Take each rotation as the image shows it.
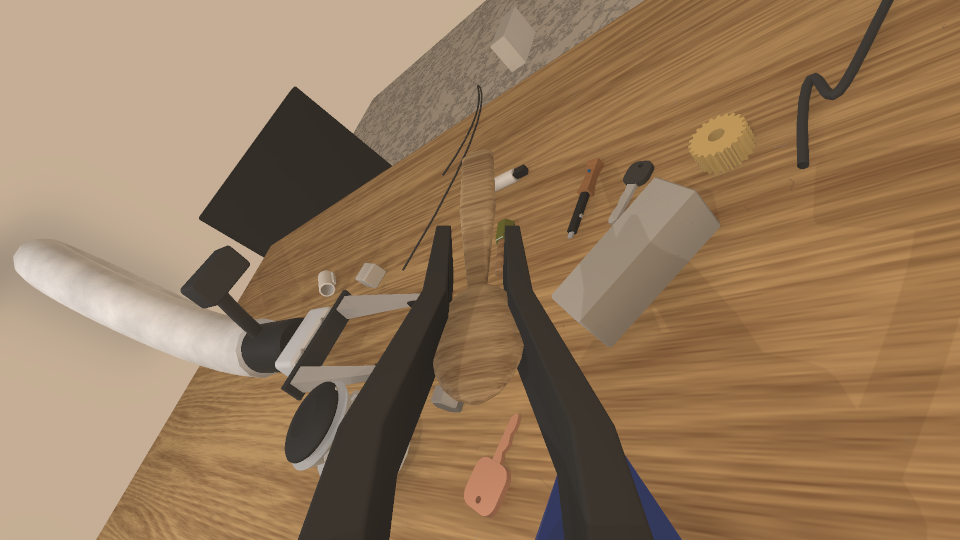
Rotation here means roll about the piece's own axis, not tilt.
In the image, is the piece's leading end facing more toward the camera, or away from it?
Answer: Away

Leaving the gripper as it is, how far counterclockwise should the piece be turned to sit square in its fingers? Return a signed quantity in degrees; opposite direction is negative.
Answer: -18

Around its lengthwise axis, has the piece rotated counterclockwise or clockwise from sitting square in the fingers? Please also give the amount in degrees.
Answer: 18° counterclockwise
